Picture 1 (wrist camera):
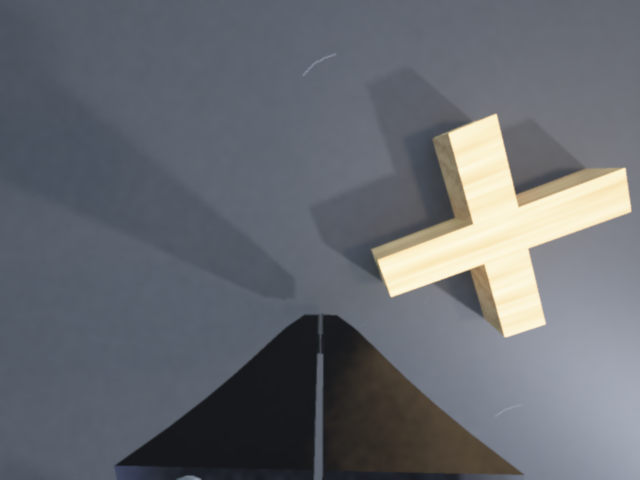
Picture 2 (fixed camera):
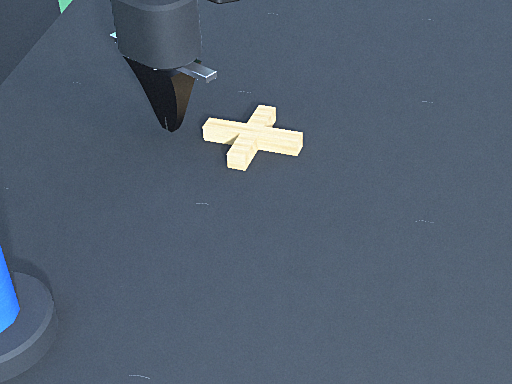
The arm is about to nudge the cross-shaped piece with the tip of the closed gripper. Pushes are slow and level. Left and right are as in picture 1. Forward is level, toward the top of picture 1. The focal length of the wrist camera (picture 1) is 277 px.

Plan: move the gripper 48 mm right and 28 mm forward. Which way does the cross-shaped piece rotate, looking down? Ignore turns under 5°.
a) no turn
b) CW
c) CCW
a

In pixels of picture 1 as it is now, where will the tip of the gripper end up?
[442, 259]

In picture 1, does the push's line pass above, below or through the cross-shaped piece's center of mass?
Through it

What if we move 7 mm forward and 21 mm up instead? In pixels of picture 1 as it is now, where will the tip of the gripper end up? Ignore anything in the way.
[320, 338]

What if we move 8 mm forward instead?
[320, 304]

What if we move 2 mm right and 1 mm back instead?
[326, 323]
